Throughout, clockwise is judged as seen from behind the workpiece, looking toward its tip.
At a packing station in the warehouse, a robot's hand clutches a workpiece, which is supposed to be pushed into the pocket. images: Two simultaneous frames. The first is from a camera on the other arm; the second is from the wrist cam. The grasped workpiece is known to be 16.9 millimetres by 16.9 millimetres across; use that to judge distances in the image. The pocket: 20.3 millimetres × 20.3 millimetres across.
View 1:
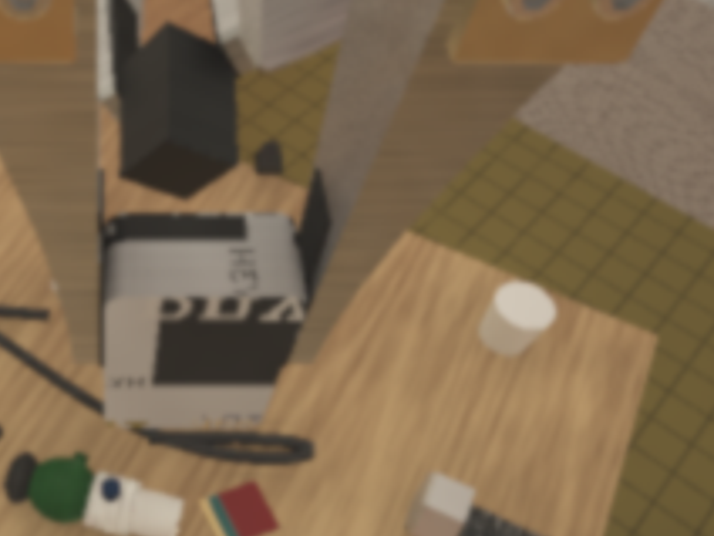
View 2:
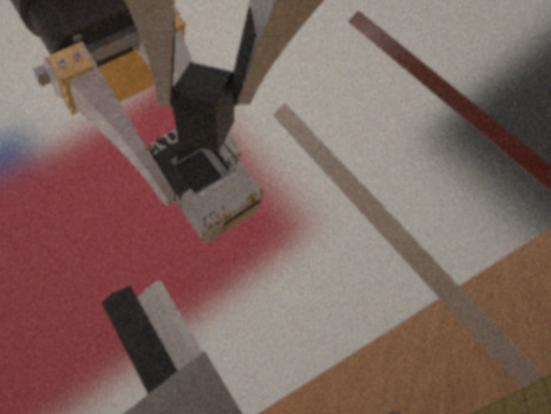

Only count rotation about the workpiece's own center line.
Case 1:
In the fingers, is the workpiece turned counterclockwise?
No

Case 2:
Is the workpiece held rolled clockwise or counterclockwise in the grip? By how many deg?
Clockwise, 28°
